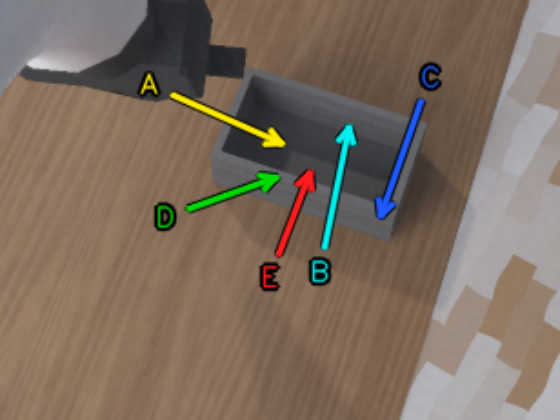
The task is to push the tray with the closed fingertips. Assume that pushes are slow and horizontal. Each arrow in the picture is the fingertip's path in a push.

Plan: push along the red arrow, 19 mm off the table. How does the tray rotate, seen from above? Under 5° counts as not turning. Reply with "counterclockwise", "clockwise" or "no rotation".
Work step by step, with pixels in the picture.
The push goes from (278, 254) to (309, 173).
In the picture, it goes mostly up.
The center of mass is at (317, 156). Projected to the push's height, it's at (318, 151).
The push's line passes through the center of mass.
Pushing up, through the center of mass, slides it with almost no turn.
Answer: no rotation
